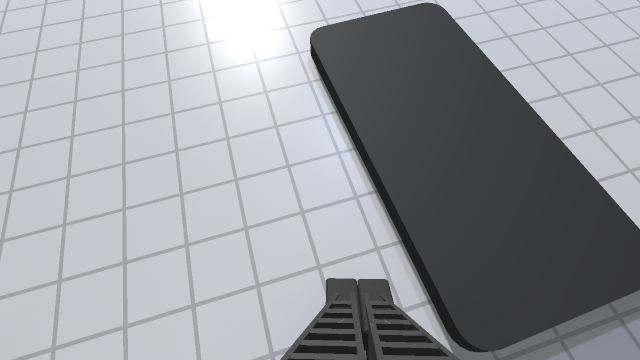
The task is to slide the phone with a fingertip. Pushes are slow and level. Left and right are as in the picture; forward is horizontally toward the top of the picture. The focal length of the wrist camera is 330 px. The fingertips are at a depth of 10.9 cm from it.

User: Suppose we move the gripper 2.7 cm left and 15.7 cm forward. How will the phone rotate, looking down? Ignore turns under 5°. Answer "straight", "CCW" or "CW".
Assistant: straight
